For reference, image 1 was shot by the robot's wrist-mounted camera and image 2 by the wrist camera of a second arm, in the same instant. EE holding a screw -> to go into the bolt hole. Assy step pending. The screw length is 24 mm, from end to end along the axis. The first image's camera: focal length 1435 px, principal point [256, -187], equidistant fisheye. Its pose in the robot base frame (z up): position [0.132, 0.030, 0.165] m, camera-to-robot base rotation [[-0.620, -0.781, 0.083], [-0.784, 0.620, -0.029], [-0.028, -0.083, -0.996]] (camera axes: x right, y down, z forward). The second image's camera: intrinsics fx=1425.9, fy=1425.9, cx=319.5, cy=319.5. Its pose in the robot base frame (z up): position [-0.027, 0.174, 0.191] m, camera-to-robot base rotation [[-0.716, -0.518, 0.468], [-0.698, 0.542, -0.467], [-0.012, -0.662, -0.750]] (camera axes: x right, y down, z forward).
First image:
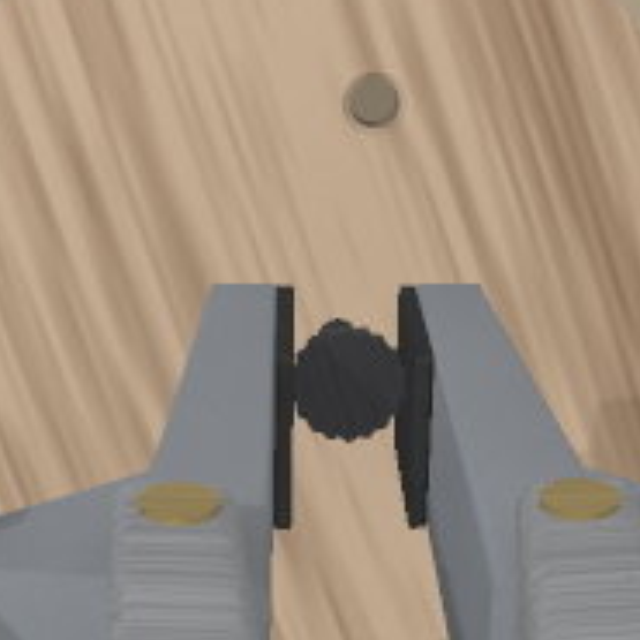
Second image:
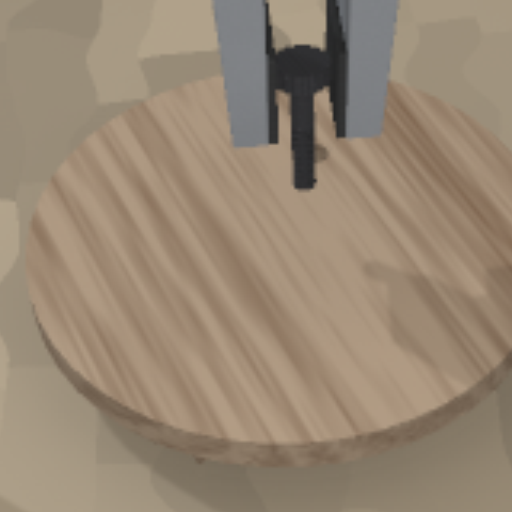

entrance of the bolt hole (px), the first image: [374, 104]
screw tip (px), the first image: [337, 337]
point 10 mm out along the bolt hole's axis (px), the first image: [380, 116]
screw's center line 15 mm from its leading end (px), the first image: [343, 366]
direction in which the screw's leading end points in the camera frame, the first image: [0.02, 0.19, 0.98]
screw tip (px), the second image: [304, 184]
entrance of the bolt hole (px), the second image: [313, 150]
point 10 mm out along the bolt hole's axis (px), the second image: [312, 108]
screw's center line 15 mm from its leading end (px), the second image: [302, 109]
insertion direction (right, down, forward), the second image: [0.01, 0.66, 0.75]
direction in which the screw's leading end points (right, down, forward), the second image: [0.02, 0.74, 0.67]
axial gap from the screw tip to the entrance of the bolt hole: 12 mm
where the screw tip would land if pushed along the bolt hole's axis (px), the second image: [306, 236]
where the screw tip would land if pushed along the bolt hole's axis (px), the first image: [334, 305]
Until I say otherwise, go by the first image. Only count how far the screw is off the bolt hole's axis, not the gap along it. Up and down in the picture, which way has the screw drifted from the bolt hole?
Down
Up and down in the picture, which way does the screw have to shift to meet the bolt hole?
Up
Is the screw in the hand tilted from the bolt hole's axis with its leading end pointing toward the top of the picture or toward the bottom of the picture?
down
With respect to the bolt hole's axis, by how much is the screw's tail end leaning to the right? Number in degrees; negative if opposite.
0
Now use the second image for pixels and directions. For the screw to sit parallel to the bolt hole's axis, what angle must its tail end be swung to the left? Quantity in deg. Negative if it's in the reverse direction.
0
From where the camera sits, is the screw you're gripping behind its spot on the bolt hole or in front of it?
In front
